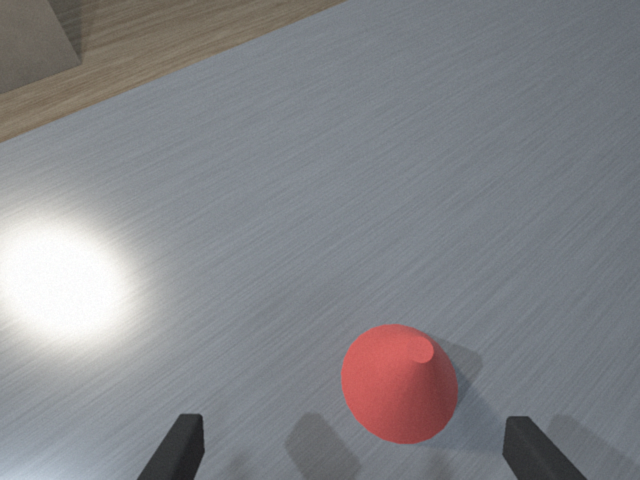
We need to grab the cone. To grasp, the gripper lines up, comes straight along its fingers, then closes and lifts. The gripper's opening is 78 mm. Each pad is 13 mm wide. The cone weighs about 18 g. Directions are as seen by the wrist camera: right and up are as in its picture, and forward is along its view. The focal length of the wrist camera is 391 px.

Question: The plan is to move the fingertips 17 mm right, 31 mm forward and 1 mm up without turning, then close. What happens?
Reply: It slips out of the fingers as they lift.
